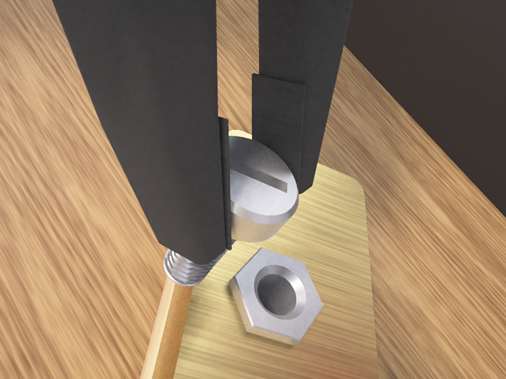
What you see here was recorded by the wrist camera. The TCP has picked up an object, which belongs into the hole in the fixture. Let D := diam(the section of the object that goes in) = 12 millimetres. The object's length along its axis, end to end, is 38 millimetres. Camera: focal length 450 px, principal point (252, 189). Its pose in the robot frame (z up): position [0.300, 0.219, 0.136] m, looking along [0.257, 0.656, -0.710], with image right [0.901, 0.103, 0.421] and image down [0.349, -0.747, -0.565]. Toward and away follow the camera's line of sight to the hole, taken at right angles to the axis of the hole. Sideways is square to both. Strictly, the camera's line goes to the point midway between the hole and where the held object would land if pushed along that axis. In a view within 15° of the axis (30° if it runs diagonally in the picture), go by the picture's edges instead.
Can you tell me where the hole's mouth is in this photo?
(280, 291)
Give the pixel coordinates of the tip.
(184, 266)
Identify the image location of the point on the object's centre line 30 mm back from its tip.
(235, 198)
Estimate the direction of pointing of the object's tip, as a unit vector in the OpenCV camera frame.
[-0.46, 0.60, 0.65]
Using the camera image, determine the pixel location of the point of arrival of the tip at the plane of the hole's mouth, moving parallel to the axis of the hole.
(182, 269)
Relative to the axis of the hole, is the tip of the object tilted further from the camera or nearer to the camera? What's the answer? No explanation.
nearer
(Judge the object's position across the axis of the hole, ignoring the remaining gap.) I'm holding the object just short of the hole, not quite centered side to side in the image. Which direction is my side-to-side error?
Leftward.
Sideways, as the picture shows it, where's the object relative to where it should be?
Too far left
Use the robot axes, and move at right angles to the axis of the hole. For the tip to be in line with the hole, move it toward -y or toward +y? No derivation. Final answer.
+y
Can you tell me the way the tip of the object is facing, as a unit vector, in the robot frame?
[-0.04, -0.07, -1.00]
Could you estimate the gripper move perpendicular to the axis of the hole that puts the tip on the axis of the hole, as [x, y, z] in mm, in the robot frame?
[28.6, 3.1, 0.0]
